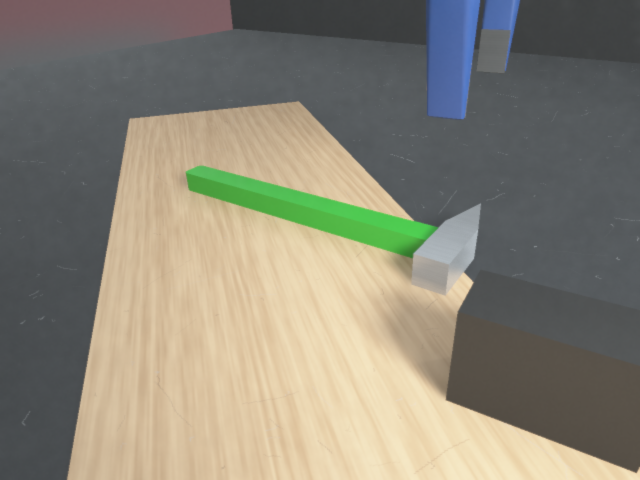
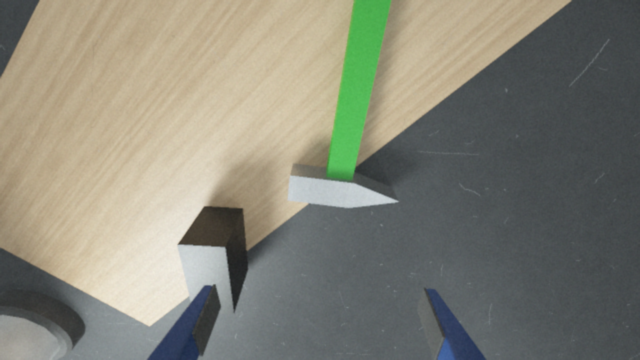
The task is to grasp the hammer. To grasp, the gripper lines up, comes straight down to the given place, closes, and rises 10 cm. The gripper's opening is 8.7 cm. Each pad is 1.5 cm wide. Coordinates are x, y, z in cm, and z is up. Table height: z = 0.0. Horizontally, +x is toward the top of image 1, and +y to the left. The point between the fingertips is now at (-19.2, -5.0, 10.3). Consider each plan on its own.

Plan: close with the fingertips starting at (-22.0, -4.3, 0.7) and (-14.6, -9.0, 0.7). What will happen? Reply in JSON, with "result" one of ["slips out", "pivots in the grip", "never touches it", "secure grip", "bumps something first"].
{"result": "slips out"}

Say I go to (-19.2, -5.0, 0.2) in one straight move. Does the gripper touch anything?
Yes.

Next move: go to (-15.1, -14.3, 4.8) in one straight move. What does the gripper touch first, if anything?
Nothing

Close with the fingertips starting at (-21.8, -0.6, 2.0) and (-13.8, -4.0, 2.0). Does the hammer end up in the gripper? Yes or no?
No

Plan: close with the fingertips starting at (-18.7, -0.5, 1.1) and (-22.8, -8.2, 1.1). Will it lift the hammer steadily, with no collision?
Yes.

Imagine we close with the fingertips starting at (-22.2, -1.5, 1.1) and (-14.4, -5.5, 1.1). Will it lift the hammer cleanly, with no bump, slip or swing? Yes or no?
Yes

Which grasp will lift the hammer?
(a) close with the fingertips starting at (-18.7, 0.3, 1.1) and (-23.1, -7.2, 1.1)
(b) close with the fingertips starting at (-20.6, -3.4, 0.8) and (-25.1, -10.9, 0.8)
(a)

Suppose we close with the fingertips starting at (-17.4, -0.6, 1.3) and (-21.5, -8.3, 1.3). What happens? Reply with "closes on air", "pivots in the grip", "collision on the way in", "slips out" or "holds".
holds

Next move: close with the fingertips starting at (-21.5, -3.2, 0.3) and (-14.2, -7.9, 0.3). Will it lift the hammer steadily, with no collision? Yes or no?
Yes

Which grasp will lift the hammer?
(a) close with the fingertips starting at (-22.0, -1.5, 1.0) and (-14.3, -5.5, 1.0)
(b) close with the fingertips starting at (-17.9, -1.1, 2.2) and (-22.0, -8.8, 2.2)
(a)

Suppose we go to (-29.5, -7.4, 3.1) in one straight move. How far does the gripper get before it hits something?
All the way
